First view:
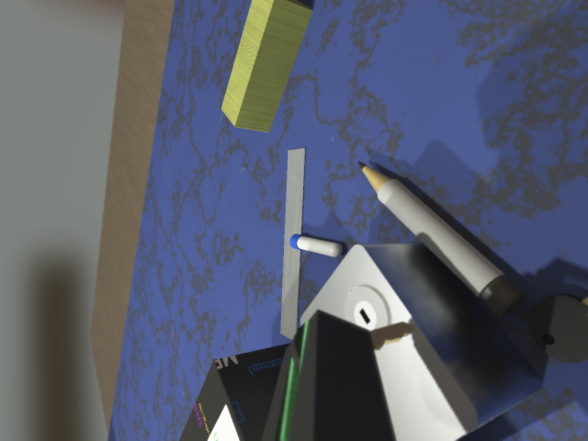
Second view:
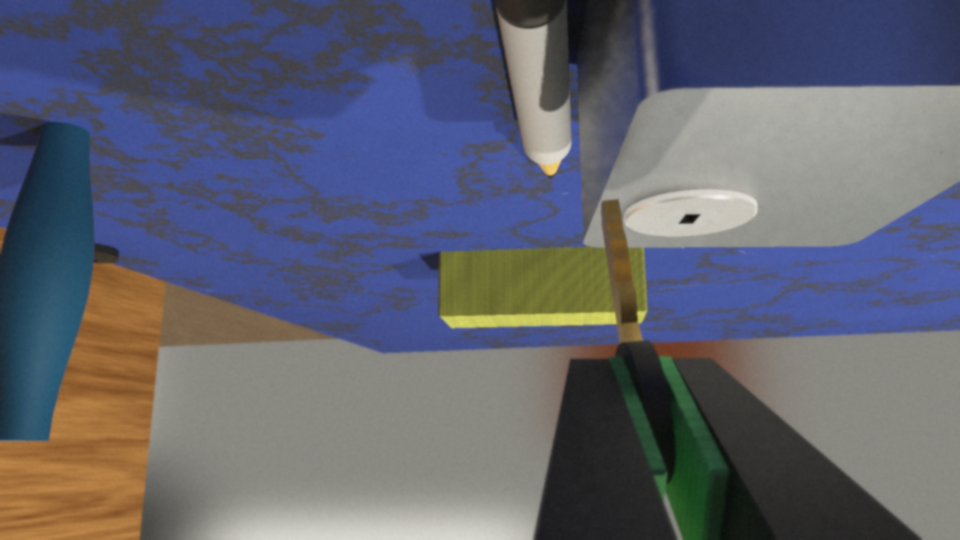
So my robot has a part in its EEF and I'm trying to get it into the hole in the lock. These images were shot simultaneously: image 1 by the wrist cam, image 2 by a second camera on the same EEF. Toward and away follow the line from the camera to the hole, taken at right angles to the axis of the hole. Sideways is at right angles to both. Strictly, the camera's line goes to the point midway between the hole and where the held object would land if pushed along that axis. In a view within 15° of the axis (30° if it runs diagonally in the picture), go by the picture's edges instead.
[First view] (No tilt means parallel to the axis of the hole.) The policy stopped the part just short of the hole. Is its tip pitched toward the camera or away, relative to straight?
Its tip is pitched toward the camera.
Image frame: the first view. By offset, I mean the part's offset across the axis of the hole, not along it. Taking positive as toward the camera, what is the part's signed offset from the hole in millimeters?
+23 mm
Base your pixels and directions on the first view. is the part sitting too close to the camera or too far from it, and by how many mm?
too close to the camera, 23 mm
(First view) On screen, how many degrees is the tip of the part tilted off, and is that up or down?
2°, up
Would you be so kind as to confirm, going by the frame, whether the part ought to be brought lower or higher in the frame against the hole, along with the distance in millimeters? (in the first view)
Higher, 8 mm
